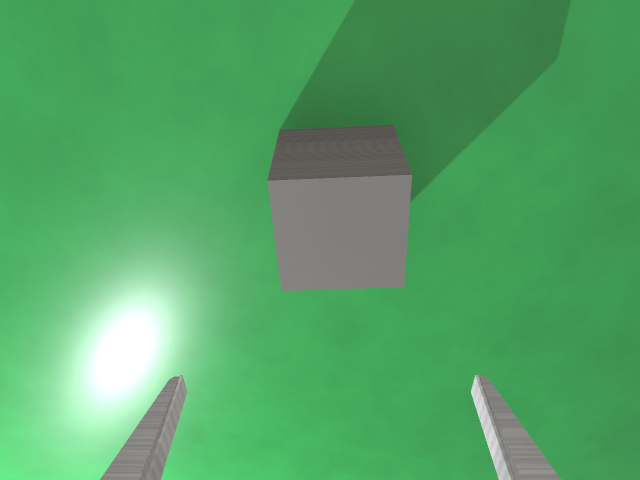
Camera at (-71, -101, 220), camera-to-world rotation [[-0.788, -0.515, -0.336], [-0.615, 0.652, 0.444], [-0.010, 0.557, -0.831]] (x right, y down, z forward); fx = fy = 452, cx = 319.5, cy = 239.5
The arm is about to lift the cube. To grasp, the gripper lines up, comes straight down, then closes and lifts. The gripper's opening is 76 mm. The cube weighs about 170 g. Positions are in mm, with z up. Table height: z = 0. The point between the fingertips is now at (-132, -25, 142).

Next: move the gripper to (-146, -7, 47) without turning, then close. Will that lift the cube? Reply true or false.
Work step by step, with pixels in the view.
Open fingertips: (245, 247) and (408, 246)
Their height above the table: 47 mm
Way in: clear.
The fingers overlap it by 10 mm from their tips.
Width at the pads: 57 mm
Once gripped, the pads press on it head-on.
Weight: about 170 g
Center of mass: (339, 205), 12 mm horizontally from the middle of where it's gripped
The pads can hold that.
Answer: true
